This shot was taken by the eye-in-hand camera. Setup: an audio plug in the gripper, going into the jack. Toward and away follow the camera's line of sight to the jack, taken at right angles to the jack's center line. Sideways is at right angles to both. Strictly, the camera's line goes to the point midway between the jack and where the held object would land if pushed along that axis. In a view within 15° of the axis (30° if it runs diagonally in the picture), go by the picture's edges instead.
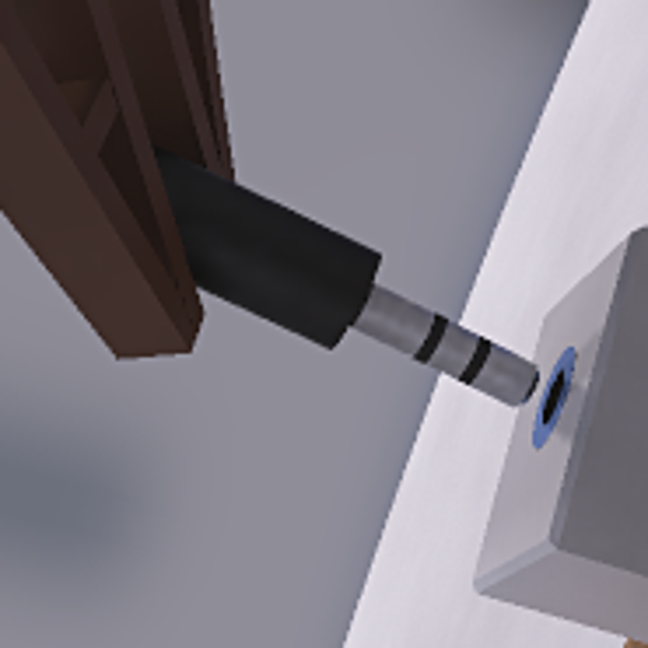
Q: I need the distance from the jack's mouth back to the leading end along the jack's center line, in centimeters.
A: 0.1 cm
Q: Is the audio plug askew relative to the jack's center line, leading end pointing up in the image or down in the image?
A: down
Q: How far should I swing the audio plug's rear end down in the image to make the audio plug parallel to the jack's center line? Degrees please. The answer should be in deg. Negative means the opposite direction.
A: 9
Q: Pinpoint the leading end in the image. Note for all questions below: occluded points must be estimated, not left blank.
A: (530, 389)
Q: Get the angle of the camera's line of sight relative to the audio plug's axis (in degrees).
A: 76°
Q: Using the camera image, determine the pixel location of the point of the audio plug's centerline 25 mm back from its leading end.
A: (212, 233)
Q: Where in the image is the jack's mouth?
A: (553, 397)
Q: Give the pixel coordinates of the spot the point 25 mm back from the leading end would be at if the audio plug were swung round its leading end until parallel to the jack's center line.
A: (190, 285)
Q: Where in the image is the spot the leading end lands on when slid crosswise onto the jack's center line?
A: (534, 391)
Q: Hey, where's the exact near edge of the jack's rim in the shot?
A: (559, 399)
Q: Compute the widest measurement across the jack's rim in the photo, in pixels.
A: 58 px
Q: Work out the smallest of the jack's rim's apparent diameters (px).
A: 12 px
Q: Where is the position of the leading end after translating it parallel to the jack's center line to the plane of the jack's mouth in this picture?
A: (550, 395)
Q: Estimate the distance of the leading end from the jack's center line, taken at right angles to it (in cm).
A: 0.1 cm
